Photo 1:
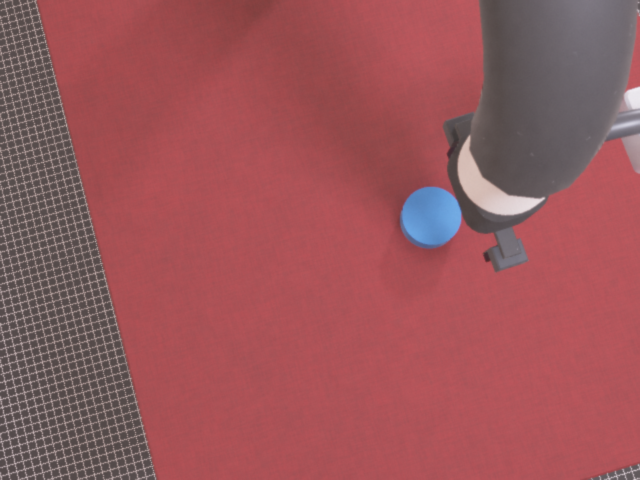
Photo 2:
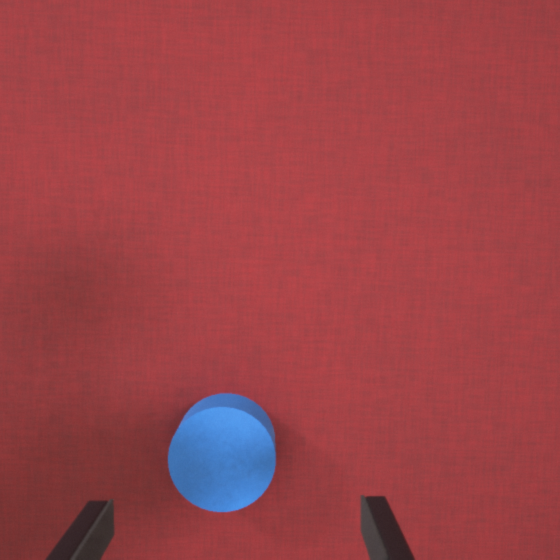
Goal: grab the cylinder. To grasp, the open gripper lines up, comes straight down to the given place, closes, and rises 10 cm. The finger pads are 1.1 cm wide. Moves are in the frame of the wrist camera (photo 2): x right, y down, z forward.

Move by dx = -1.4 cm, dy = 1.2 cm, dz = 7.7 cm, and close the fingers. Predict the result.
It's held firmly, and lifts cleanly.
